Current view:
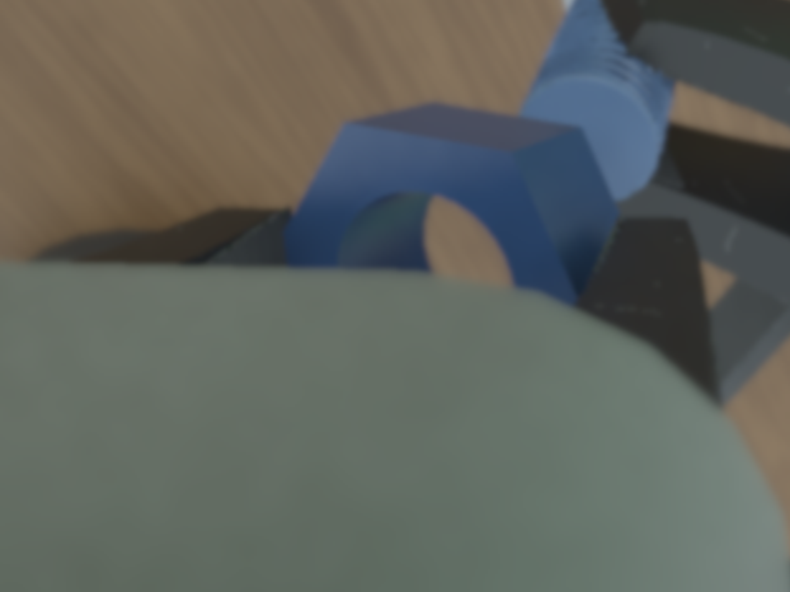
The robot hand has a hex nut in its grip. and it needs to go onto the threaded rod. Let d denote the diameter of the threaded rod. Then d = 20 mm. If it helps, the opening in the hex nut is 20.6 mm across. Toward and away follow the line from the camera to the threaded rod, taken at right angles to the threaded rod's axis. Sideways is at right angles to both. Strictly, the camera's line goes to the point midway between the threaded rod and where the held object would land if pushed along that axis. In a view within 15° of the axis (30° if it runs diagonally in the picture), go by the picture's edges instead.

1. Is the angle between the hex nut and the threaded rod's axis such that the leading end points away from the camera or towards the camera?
Away

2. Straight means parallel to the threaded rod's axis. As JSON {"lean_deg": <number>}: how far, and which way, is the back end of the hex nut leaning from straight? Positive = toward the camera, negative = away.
{"lean_deg": 10}

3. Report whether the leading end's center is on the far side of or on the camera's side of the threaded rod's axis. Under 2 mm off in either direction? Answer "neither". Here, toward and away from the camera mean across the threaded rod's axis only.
Far side

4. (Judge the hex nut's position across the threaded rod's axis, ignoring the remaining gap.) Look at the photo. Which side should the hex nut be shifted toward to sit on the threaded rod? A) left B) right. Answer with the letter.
B

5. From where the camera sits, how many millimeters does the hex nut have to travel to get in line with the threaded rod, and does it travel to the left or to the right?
5.0 mm, to the right

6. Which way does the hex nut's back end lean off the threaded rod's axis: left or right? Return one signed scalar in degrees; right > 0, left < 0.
-19

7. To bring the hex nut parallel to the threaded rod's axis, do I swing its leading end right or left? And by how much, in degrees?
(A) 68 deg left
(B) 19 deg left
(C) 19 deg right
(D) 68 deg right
B
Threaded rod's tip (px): (587, 143)
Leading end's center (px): (502, 247)
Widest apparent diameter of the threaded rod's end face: 138 px
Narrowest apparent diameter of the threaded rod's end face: 118 px
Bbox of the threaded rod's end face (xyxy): [519, 80, 654, 201]
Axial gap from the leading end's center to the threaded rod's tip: 21.9 mm
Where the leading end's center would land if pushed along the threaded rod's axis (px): (539, 160)
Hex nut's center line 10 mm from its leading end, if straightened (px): (482, 295)
